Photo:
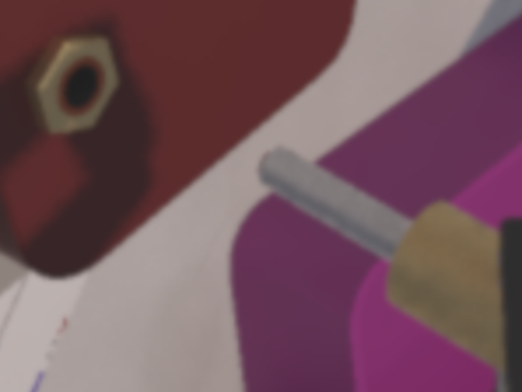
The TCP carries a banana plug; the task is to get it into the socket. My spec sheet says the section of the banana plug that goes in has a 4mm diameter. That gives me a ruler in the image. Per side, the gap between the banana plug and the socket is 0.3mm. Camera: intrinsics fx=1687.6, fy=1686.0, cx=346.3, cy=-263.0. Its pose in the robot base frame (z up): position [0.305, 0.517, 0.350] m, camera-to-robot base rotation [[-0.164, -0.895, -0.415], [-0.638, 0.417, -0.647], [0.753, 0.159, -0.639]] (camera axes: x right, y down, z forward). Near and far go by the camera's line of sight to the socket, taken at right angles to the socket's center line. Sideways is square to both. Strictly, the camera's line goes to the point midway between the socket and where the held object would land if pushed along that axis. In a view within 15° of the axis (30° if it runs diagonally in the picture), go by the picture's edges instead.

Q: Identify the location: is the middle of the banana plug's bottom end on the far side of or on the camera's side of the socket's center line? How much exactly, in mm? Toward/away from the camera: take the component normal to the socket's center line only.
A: 2 mm to the far side
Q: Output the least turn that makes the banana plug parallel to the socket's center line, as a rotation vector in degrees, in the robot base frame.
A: [-1, 10, 0]
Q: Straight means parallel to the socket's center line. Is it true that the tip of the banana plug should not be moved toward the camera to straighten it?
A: Yes
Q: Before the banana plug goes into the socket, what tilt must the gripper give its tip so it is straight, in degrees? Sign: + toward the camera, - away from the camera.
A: -8°
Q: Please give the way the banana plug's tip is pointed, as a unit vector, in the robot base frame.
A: [0.18, 0.01, -0.98]
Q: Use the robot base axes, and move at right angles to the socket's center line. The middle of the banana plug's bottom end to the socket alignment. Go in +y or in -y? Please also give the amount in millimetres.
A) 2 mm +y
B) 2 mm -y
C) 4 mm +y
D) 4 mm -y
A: A
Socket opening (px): (81, 86)
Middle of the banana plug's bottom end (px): (268, 162)
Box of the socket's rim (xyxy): [63, 64, 98, 108]
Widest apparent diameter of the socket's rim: 47 px
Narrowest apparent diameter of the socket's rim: 32 px
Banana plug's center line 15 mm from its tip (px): (393, 237)
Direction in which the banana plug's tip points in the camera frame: [-0.78, -0.31, 0.55]
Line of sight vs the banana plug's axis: 61 degrees
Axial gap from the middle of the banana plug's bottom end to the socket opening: 25 mm
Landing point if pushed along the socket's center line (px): (96, 86)
